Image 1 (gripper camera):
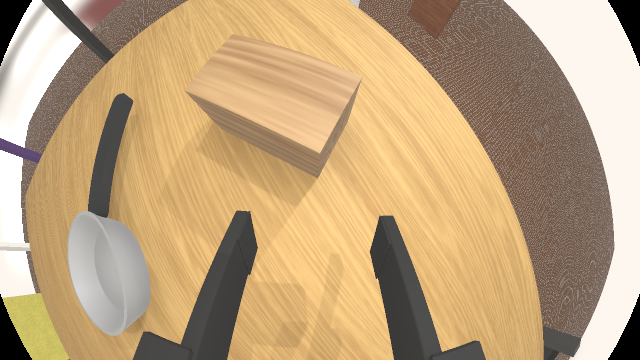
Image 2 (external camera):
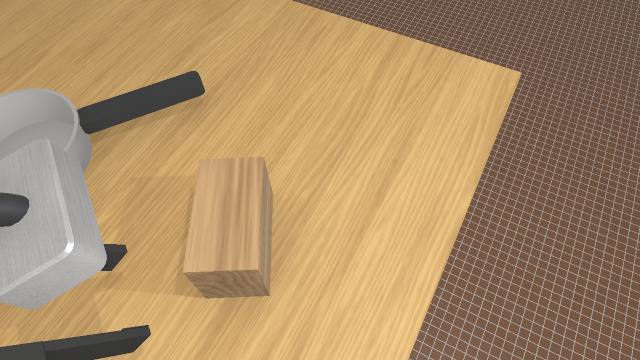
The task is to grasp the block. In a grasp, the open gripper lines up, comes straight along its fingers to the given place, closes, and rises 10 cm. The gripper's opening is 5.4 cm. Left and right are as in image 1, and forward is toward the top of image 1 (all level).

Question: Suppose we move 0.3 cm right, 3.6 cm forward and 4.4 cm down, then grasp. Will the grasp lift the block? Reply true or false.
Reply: false

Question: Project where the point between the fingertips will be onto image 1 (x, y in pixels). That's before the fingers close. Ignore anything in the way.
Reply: [319, 174]

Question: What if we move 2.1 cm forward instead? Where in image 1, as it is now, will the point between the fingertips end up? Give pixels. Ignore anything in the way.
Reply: [314, 186]

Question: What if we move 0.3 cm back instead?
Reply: [314, 240]

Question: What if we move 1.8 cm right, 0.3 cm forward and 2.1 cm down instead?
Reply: [347, 224]

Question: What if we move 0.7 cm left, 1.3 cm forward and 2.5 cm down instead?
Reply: [302, 207]
